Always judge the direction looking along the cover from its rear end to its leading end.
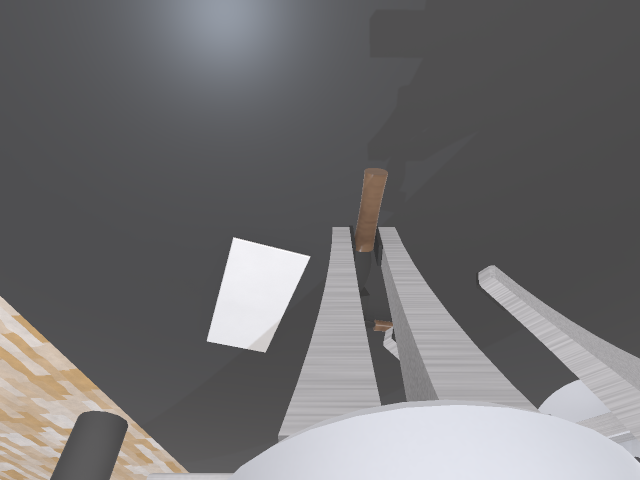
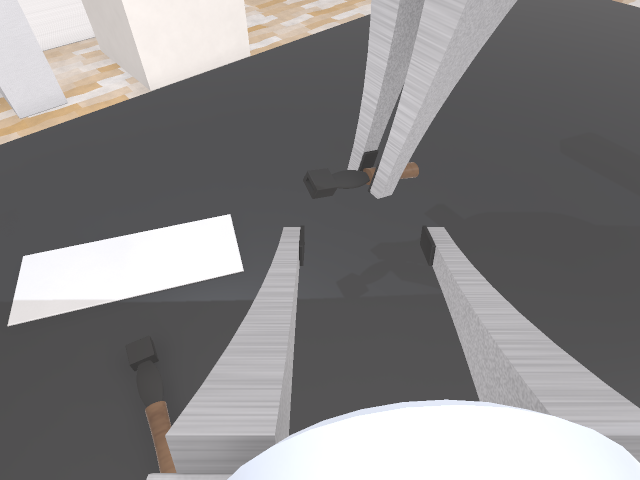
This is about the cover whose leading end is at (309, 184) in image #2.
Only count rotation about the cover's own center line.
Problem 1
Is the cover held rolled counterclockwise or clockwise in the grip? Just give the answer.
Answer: Counterclockwise
